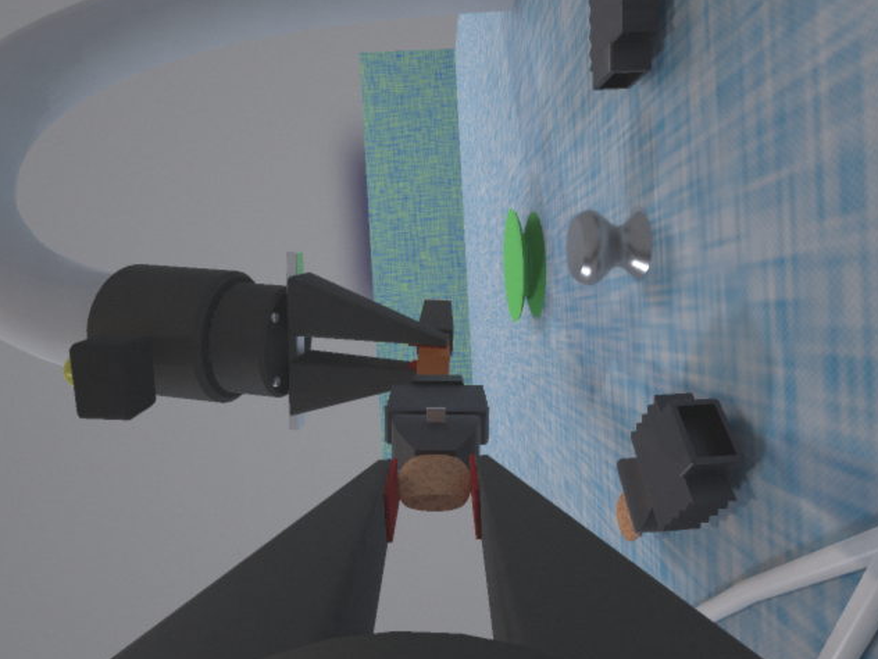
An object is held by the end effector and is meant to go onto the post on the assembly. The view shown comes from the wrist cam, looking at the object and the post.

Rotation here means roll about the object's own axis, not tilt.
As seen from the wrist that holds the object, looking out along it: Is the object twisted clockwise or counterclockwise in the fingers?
clockwise
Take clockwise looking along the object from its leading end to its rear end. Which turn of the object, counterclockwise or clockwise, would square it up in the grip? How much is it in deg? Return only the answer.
clockwise, 3°
